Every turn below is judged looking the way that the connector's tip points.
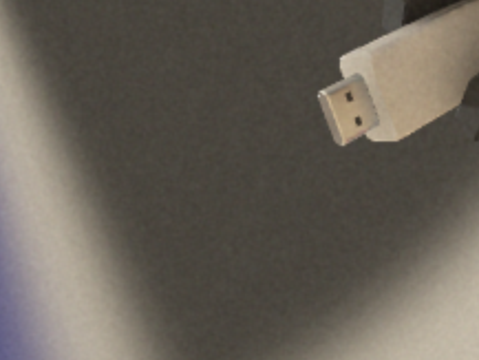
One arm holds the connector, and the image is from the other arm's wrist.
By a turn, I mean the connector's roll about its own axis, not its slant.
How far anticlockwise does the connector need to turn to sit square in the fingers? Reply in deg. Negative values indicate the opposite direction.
-30.8
